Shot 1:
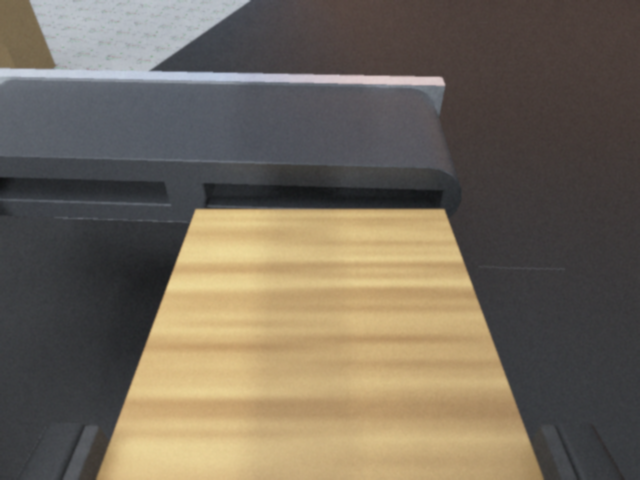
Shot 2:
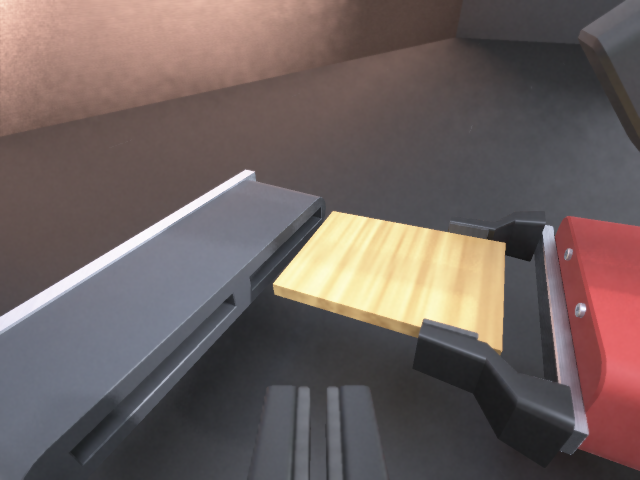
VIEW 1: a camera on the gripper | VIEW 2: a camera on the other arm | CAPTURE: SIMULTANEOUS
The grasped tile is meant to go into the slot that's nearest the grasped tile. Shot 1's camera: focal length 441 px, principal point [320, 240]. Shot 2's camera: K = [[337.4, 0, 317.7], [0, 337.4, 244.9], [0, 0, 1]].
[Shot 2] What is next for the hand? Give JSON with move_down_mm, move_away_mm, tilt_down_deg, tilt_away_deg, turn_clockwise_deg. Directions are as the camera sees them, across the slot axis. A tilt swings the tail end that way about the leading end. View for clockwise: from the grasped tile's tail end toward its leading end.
{"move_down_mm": 0.5, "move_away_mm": 0.5, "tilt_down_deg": 4, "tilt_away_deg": -1, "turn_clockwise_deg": 0}
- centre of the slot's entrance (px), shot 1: [321, 198]
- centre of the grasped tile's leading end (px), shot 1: [319, 217]
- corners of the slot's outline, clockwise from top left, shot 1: [202, 184], [443, 191], [438, 213], [207, 206]
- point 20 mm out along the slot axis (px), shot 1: [318, 243]
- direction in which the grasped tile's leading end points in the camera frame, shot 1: [0.00, -0.64, 0.77]
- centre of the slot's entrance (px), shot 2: [291, 243]
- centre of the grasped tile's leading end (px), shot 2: [307, 247]
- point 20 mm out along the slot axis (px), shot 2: [324, 253]
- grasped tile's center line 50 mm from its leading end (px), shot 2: [401, 269]
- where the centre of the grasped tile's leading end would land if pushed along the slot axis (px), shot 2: [291, 242]
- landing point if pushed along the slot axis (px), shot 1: [321, 197]
